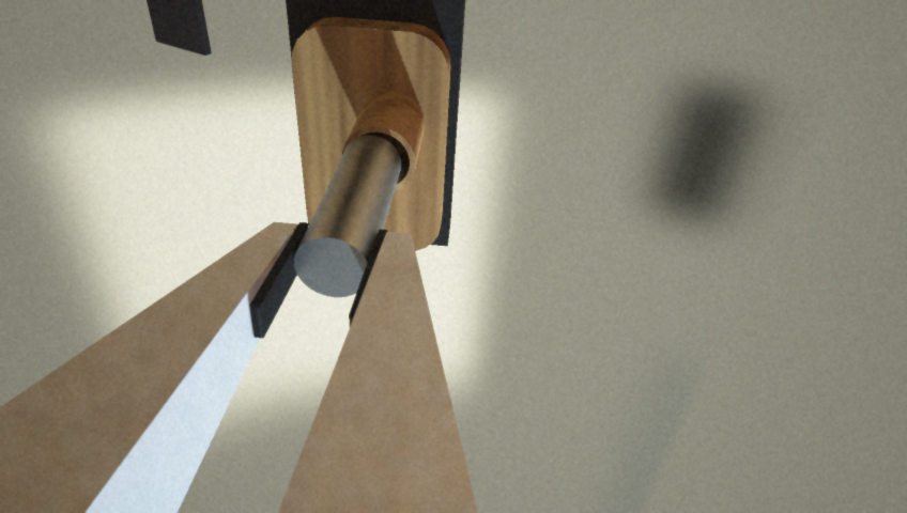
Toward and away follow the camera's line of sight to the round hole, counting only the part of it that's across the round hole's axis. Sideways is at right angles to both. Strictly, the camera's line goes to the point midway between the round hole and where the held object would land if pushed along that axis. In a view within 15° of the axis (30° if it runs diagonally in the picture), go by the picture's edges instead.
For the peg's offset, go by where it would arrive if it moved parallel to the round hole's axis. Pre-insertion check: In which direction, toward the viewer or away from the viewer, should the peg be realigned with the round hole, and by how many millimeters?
Toward the viewer, 0.7 mm
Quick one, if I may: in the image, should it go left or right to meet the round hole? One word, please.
right
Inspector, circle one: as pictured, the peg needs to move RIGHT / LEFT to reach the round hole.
Right
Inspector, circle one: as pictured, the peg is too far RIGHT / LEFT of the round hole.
Left
